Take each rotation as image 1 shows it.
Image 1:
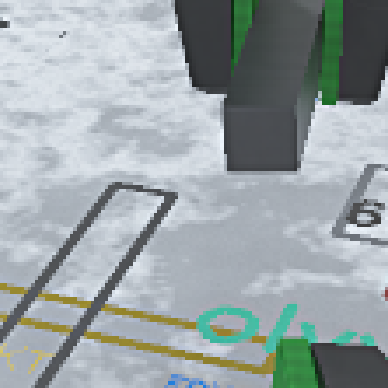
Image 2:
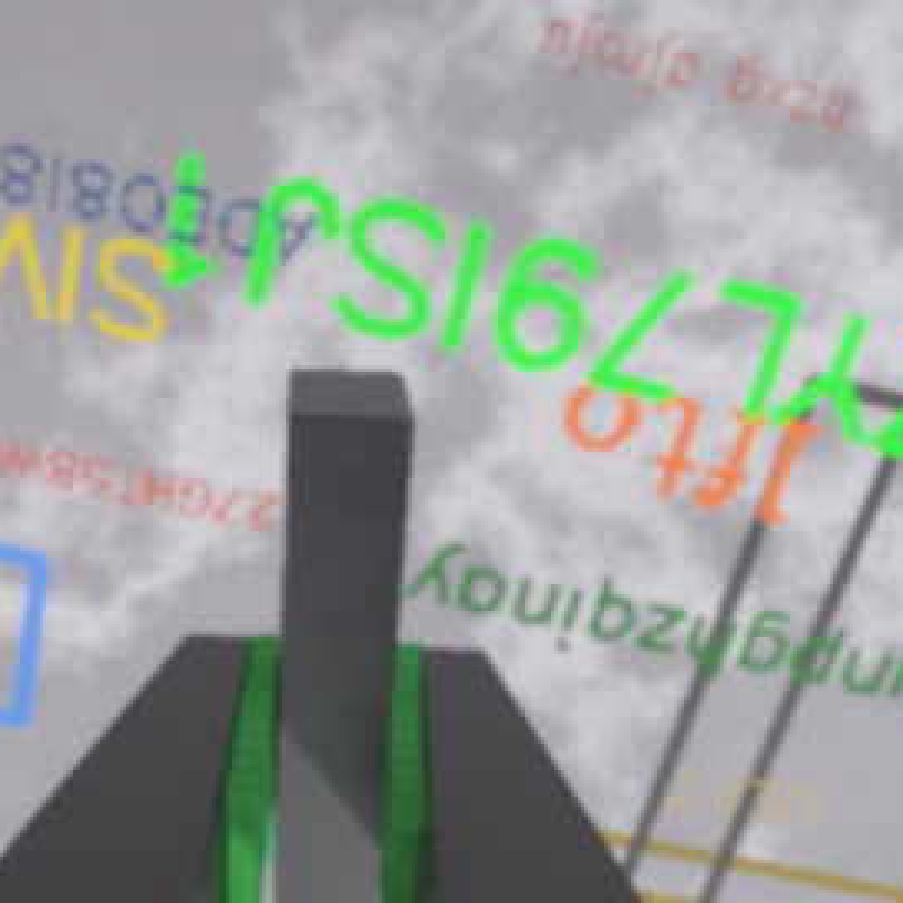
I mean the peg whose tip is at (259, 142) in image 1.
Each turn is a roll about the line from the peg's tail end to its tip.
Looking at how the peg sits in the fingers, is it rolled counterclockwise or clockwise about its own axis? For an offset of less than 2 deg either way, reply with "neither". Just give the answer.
Counterclockwise

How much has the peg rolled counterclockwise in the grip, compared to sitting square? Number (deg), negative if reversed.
+4.6
